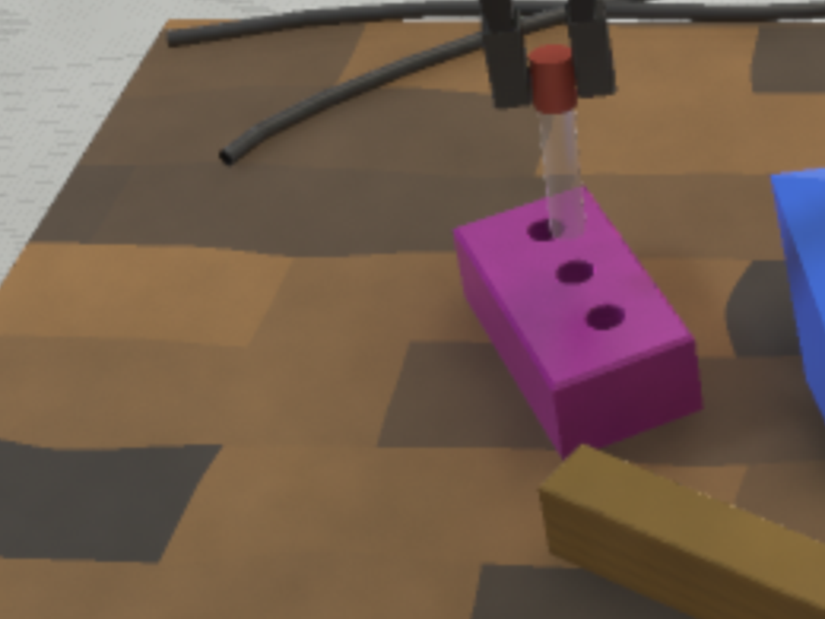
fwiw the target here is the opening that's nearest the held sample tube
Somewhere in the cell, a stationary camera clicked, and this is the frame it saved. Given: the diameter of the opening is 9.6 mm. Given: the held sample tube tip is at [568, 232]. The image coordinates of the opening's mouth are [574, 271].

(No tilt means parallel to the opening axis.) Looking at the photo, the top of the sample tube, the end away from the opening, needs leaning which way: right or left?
left
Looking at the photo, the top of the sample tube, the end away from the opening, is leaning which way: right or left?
right
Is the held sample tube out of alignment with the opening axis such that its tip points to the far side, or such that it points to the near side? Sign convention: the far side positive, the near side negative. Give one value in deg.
-6
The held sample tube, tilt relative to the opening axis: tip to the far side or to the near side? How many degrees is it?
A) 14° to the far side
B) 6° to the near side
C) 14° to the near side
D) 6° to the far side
B
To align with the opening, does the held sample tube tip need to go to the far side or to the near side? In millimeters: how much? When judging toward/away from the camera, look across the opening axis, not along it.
far side, 3.2 mm
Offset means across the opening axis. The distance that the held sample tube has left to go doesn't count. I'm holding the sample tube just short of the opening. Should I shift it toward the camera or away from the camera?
I should shift it away from the camera.
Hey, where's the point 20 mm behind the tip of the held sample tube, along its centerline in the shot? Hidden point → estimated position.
[561, 162]
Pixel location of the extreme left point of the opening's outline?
[556, 275]
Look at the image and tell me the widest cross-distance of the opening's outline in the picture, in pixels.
38 px
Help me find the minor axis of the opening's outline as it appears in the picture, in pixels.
23 px
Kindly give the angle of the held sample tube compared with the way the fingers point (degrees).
9°
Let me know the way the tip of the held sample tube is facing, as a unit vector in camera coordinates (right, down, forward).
[0.03, 0.90, 0.44]
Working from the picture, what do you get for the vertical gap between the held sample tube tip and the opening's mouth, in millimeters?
15.2 mm
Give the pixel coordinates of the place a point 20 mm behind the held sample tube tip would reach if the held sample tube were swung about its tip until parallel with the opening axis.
[558, 167]
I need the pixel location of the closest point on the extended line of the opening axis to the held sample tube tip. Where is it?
[567, 224]
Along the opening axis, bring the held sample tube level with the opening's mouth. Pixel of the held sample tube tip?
[575, 279]
